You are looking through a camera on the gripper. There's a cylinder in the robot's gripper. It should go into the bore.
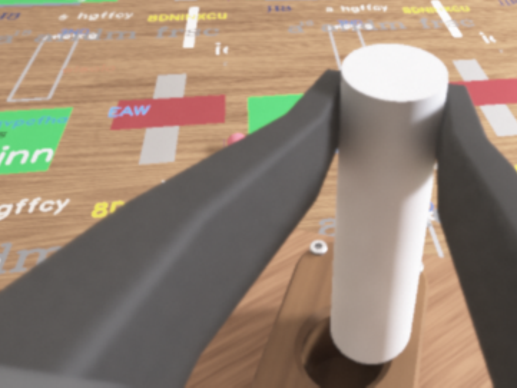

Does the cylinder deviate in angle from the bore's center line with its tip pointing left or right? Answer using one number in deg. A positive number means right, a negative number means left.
0.0
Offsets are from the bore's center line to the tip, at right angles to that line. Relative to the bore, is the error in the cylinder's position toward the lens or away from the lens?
Away from the lens
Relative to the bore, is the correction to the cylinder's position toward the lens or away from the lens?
Toward the lens
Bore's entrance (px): [344, 346]
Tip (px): [370, 325]
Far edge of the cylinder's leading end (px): [372, 291]
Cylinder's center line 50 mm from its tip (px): [383, 185]
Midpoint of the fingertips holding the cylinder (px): [391, 112]
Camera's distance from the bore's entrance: 17.9 cm
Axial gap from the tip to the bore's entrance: 7 mm
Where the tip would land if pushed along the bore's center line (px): [368, 340]
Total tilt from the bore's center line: 0.0 deg
